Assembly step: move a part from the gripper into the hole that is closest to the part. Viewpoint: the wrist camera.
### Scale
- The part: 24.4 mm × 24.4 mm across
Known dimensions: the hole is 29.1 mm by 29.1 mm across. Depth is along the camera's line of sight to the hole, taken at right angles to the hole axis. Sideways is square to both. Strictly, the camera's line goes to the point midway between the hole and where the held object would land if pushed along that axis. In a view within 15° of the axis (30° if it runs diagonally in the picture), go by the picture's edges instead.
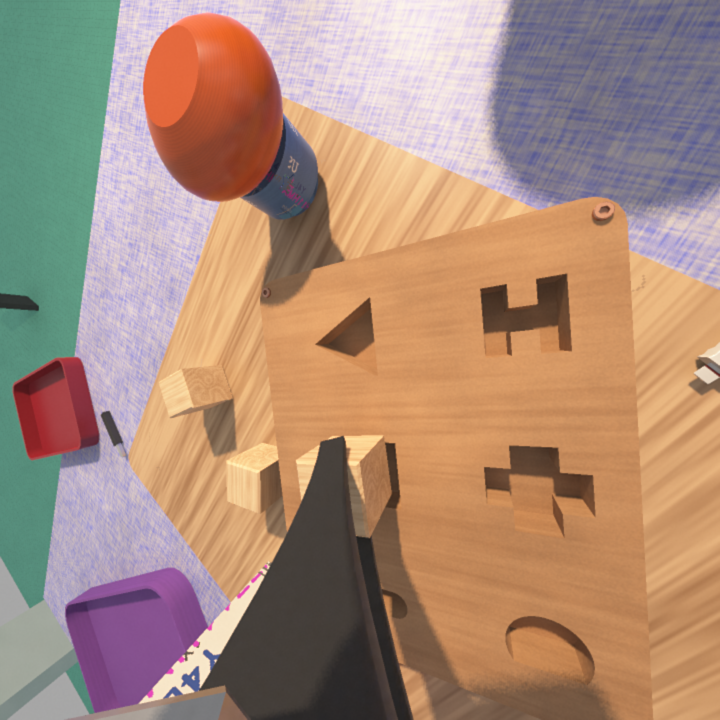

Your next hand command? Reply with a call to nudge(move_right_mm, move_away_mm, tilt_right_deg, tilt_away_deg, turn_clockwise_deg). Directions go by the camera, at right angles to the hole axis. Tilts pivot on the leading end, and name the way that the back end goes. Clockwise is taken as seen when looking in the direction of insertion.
nudge(4.5, 4.0, 0, 2, 3)
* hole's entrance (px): (366, 473)
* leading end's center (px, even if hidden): (361, 462)
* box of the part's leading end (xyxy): [335, 436, 389, 490]
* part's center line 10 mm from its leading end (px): (352, 472)
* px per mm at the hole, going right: 2.3
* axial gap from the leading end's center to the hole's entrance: 3 mm
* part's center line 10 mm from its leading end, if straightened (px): (352, 473)
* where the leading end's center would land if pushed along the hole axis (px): (363, 460)
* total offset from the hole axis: 6 mm
